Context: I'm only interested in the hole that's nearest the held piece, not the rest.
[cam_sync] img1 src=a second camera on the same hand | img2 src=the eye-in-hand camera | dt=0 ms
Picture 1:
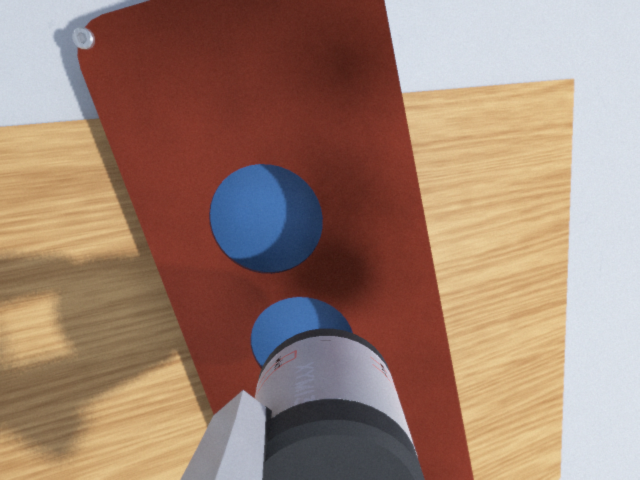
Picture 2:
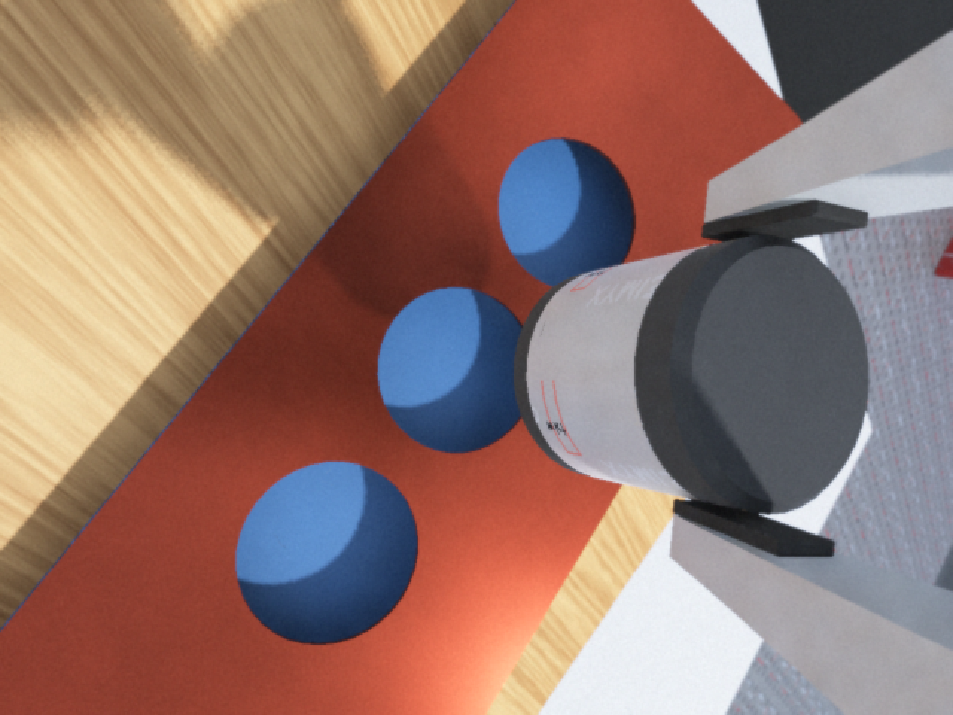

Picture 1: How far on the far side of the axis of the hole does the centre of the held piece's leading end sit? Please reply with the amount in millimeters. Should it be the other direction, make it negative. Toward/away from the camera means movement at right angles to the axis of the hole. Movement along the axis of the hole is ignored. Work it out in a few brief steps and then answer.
Picture 1: leading end at (324, 386), hole at (302, 344)
Picture 2: leading end at (595, 373), hole at (459, 369)
Let g be the gap along the axis, d the offset away from picture 1's camera, and s the offset to the right in picture 1
s ≈ 9.6 mm
In picture 1 it looks 11.6 mm out along the axis: 0.54 g + 0.84 d - 0.04 s = 11.6
In picture 2 it looks 28.1 mm out along the axis: 0.32 g - 0.81 d + 0.49 s = 28.1
Solving: g = 41.6 mm, d = -12.5 mm
Final answer: -12.5
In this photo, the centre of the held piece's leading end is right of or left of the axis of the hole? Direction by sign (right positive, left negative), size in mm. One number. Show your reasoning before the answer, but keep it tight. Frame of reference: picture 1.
Leading end at (324, 386), hole at (302, 344)
Gap along the axis ≈ 41.5 mm
Pushed straight in, it lands at (329, 320)
Its miss has a component of 23.8 px right
Scale that way ≈ 2.47 px/mm
Offset = 23.8 / 2.47 = 9.6 mm
Final answer: +9.6
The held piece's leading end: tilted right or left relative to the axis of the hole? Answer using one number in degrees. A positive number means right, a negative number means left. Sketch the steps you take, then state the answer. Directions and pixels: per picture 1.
Leading end at (324, 386)
30 mm back along its center line: (328, 455)
If it were straight, that would be at (319, 463)
The difference has a component of 8.1 px right
At about 4.01 px/mm, that's 8.1 / 4.01 = 2.0 mm
Its back end leans asin(2.0 / 30) = 4° that way, so its leading end points left
Final answer: -4
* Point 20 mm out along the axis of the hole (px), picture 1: (297, 374)
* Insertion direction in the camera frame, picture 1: [0.05, -0.31, 0.95]
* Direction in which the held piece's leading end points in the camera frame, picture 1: [-0.03, -0.24, 0.97]
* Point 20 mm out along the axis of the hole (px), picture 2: (488, 368)
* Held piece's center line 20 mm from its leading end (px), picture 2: (662, 373)
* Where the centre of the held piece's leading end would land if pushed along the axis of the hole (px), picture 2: (515, 374)
